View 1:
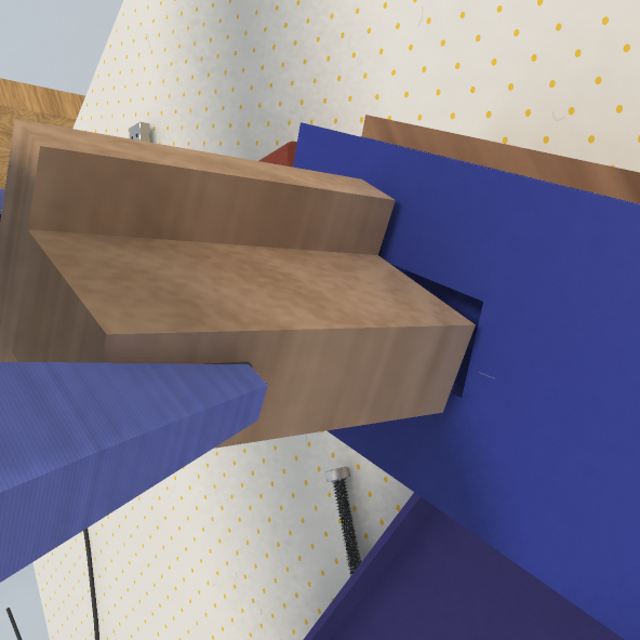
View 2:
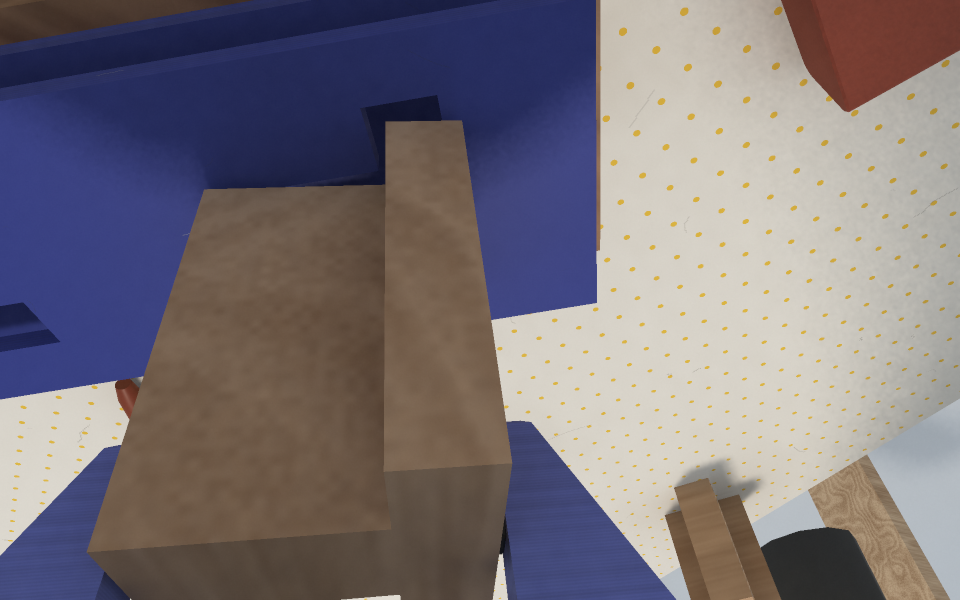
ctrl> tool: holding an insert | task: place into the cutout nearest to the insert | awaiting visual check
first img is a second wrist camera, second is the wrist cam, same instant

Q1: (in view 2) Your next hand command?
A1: Turn the insert 10° counterclockwise, as seen from its tail end. Then push it straight in.
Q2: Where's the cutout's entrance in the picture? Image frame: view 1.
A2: (399, 315)
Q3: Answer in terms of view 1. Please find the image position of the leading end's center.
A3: (391, 316)
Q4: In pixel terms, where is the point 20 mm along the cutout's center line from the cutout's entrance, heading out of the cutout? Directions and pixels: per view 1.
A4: (303, 316)
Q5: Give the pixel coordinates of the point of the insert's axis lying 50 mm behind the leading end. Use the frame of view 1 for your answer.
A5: (84, 319)
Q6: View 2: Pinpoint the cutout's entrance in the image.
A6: (341, 222)
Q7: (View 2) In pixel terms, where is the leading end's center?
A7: (341, 228)
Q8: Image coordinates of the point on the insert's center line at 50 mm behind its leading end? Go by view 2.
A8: (317, 524)
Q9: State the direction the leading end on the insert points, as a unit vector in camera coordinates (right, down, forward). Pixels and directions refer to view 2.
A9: [-0.10, -0.72, 0.69]
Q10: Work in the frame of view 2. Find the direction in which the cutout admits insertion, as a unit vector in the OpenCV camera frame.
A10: [-0.10, -0.72, 0.69]
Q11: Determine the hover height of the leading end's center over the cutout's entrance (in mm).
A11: 1.8 mm
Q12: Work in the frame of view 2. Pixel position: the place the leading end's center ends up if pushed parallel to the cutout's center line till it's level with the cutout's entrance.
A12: (341, 221)
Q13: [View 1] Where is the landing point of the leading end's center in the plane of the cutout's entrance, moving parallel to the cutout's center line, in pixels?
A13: (398, 316)
